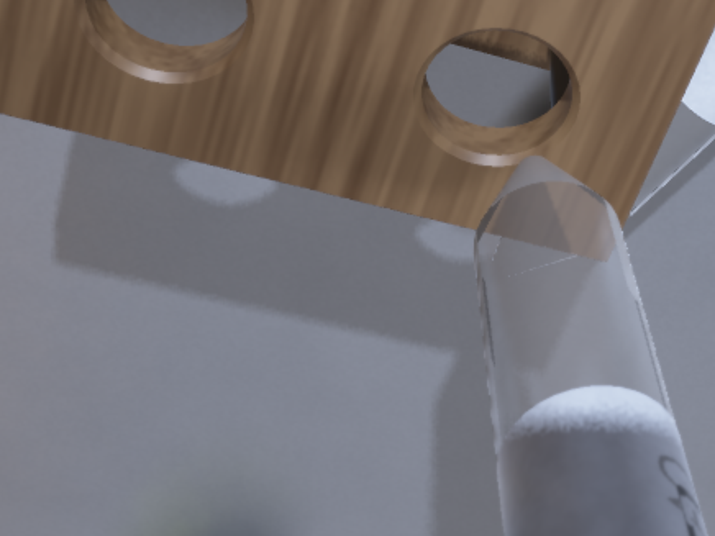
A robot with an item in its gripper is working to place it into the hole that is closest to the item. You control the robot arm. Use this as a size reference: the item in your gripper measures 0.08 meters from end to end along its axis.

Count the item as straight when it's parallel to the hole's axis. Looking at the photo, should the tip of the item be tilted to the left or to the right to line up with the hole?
To the right.
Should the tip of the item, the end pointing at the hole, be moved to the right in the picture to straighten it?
Yes
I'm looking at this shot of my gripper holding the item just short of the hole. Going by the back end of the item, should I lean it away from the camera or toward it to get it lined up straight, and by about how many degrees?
Away from the camera, 4°
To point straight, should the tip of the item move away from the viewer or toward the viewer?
toward
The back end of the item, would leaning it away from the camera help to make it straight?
Yes
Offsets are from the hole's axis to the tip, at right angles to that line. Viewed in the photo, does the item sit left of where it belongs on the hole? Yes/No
No
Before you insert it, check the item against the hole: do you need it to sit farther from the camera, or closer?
Closer
